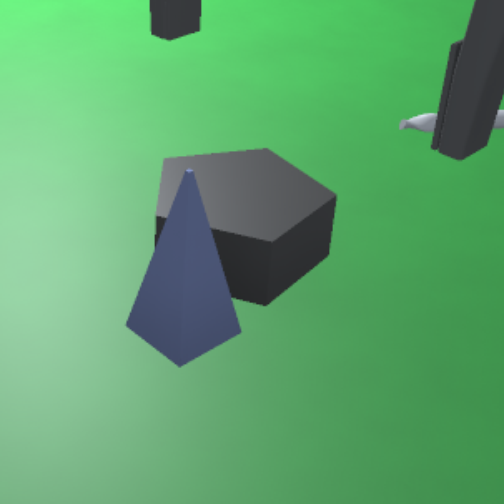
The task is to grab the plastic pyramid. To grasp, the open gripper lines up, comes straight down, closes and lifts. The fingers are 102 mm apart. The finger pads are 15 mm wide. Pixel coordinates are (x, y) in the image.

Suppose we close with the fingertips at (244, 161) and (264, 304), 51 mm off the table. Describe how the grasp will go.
The fingers miss it, and close on air.
